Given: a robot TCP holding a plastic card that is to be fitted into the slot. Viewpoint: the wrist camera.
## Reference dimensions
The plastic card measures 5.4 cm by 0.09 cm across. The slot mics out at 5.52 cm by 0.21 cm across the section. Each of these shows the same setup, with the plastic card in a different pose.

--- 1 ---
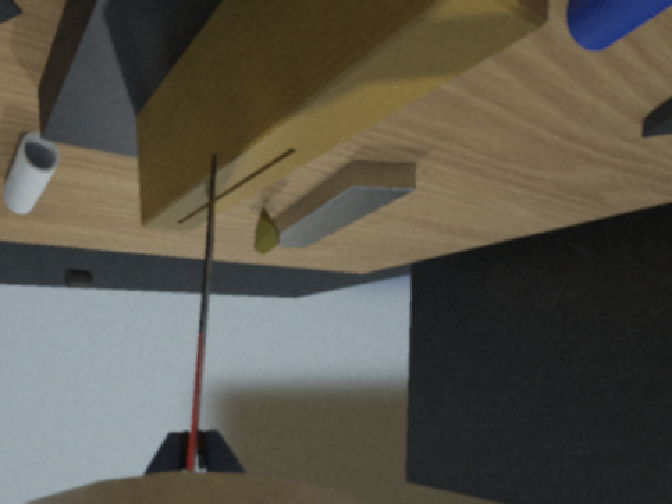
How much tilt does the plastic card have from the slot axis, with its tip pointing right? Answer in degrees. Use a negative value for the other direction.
+6
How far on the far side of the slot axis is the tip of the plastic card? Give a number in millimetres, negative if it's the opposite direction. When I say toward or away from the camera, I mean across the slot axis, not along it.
-1.3
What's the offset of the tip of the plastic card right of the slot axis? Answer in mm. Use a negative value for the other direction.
-3.3
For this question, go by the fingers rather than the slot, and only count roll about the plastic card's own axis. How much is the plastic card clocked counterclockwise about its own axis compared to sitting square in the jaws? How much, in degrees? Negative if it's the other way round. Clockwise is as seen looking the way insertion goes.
+2
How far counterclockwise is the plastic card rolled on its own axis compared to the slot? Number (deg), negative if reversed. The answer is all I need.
+33
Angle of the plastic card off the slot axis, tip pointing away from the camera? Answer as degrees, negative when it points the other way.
+4
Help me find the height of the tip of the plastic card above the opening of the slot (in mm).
3.2 mm

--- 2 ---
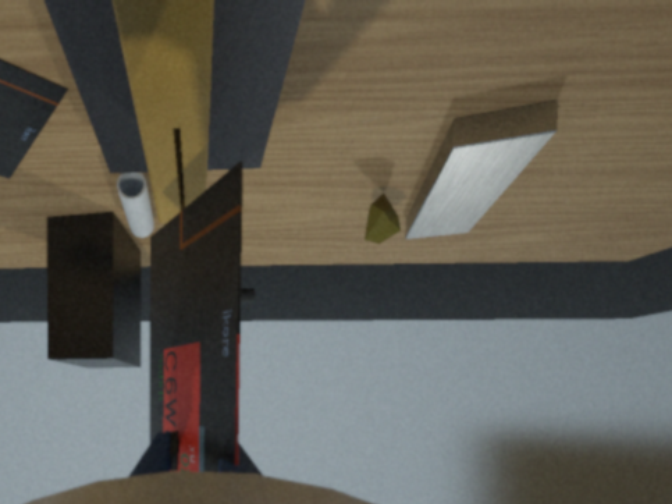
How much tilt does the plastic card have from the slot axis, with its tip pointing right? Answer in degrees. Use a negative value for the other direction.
0
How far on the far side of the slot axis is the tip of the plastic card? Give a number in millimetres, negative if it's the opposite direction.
-22.8
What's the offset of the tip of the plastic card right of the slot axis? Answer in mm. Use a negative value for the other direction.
+2.2
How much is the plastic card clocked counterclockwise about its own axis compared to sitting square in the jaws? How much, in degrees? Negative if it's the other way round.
-29
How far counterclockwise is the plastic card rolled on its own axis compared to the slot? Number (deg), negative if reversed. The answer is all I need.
-29
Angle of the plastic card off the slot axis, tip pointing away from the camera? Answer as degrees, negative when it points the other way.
-1
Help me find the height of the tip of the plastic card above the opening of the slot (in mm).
19.0 mm

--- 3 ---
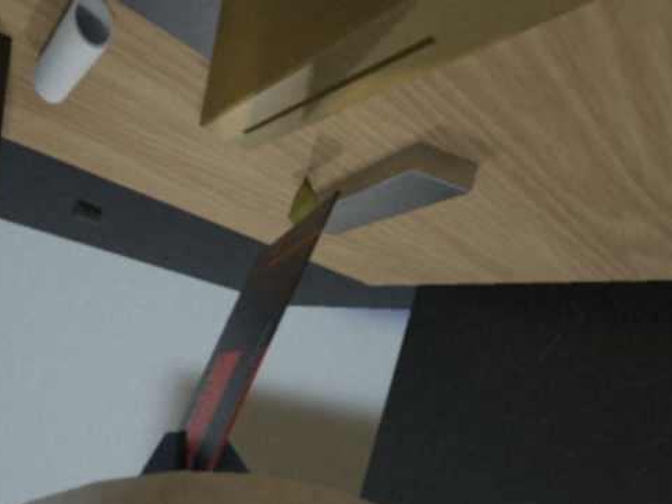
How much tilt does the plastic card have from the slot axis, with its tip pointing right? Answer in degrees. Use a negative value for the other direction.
+12
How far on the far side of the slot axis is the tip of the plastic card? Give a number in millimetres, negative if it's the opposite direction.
+20.6
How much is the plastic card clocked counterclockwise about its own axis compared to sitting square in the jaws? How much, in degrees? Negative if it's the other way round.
-14
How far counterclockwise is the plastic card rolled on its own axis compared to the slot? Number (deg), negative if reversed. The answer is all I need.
+23
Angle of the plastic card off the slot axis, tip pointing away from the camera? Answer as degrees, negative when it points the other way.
+11
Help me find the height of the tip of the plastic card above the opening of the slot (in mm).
24.5 mm

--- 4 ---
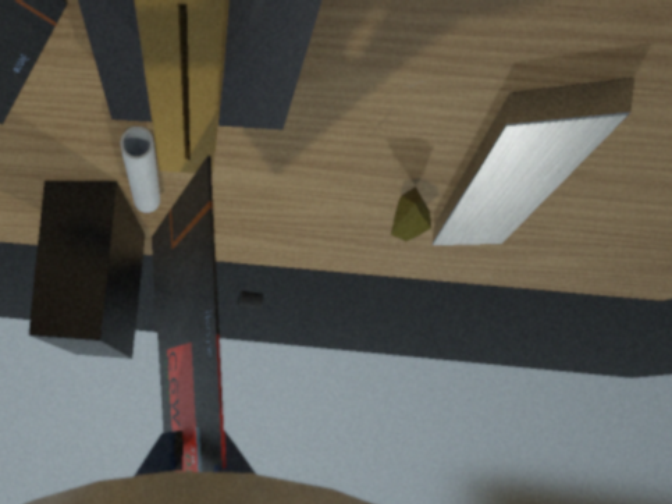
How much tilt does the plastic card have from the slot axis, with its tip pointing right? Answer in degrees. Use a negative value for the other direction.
-9
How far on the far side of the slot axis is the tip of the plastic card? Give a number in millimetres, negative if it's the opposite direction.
+3.2
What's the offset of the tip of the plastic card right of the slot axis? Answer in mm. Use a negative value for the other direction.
0.0
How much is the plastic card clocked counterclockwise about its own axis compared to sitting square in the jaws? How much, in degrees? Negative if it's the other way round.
-19
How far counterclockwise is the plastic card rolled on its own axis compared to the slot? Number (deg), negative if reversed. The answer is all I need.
-19
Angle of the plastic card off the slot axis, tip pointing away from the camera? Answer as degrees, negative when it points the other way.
-5
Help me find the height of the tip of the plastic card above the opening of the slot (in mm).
27.1 mm

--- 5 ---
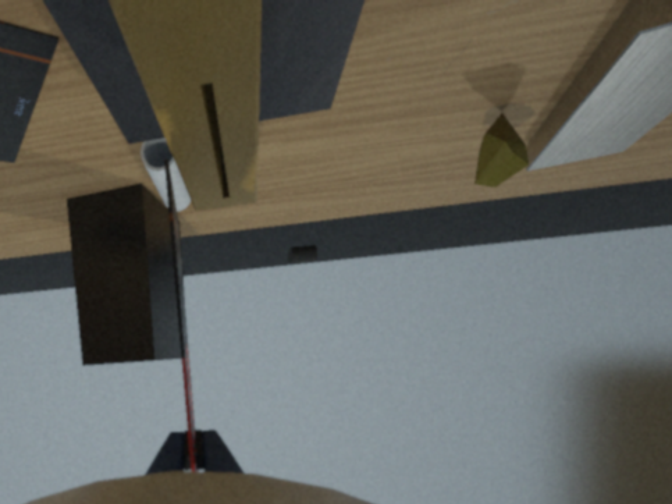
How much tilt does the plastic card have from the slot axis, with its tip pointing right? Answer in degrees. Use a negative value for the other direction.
-1
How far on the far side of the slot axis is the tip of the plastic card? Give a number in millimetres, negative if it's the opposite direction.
+11.3
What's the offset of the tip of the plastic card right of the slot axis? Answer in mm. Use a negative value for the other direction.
-11.8
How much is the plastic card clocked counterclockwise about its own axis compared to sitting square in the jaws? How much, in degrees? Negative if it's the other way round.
0
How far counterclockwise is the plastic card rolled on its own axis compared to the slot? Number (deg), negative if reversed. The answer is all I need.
-7
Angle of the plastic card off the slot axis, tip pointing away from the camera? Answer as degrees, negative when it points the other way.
-6
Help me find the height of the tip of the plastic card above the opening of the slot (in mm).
3.0 mm

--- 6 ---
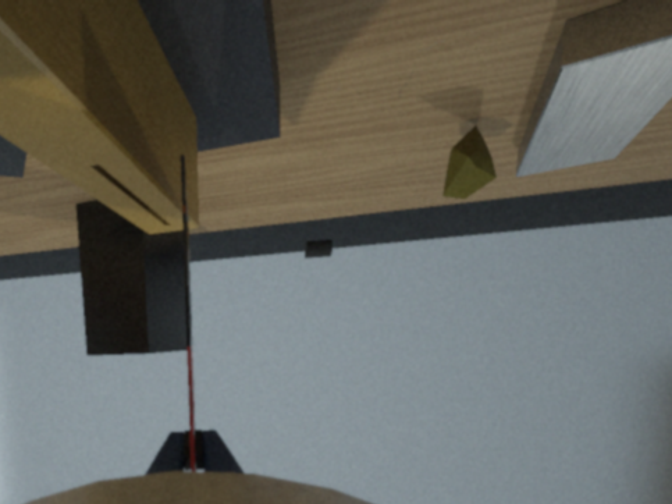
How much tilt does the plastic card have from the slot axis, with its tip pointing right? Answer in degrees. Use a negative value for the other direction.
0
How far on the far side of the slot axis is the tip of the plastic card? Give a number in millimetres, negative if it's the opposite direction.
-6.0
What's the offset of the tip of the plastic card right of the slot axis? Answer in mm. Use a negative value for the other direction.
+12.8
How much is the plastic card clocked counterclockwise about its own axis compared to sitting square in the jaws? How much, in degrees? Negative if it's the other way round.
0
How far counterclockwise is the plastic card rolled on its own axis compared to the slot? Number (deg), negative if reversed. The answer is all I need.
-14
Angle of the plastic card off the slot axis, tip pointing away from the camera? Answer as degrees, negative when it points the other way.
0
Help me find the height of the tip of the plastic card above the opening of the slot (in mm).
1.2 mm
